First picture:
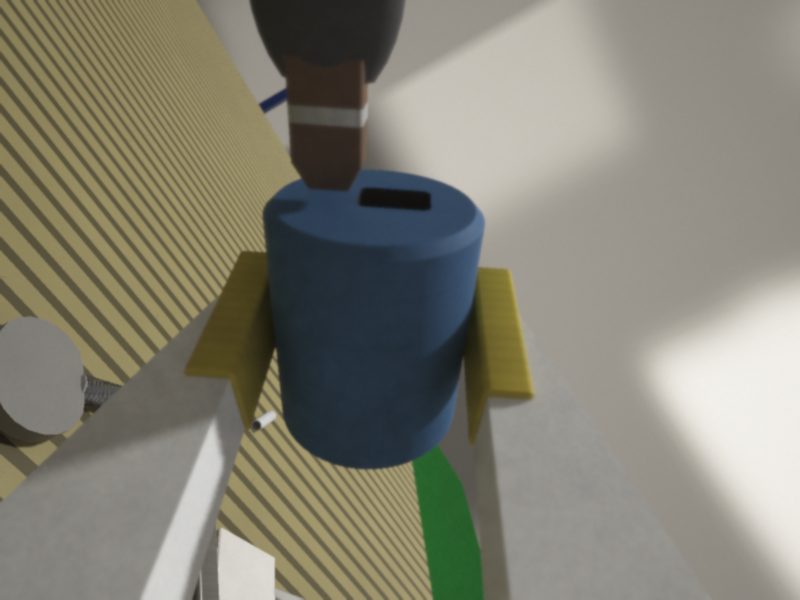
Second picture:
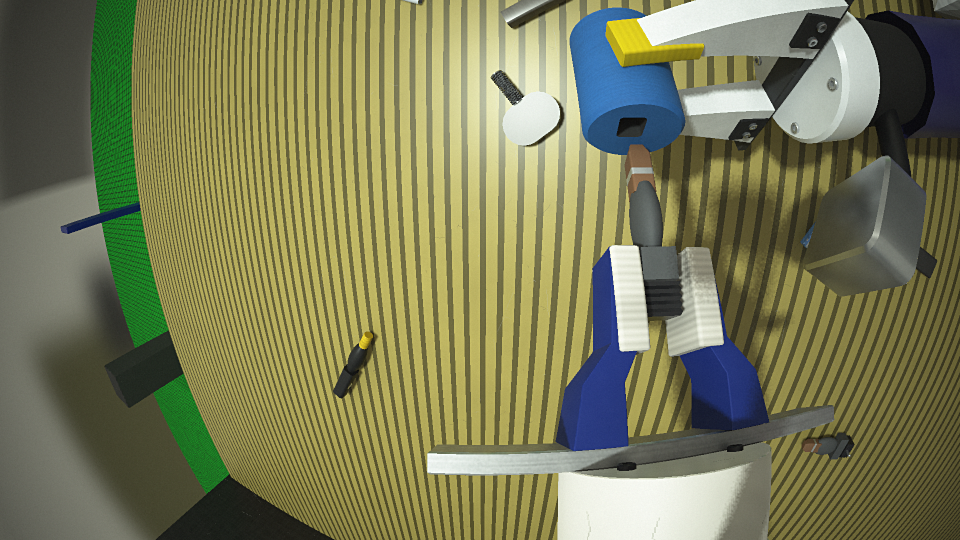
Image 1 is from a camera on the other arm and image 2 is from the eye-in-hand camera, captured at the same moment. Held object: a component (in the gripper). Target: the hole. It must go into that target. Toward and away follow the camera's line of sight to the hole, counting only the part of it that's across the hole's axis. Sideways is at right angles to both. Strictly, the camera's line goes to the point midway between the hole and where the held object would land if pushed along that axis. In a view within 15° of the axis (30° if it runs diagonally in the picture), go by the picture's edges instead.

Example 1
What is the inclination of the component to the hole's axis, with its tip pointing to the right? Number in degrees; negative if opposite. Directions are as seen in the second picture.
0

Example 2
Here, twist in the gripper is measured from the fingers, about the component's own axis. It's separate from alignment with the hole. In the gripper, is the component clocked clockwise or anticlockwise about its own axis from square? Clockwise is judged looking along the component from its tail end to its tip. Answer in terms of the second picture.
anticlockwise

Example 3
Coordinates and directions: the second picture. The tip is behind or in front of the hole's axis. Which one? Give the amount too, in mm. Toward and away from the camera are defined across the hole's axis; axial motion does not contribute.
10.5 mm behind

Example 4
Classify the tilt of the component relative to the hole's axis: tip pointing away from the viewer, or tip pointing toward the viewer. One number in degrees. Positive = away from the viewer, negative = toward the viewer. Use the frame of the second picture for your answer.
0
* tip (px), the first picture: (330, 185)
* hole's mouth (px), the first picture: (394, 198)
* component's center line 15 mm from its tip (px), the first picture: (328, 82)
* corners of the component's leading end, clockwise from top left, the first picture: (313, 179), (352, 181), (348, 191), (307, 188)
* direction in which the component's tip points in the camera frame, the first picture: [-0.06, 0.84, 0.54]
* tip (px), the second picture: (635, 148)
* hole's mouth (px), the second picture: (631, 127)
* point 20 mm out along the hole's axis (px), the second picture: (640, 181)
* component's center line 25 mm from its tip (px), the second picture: (644, 215)
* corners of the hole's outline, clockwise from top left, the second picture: (620, 117), (648, 117), (641, 136), (615, 137)
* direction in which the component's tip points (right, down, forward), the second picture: [0.01, -0.98, 0.19]
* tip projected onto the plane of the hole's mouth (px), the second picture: (634, 142)
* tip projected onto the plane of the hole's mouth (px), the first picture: (330, 200)
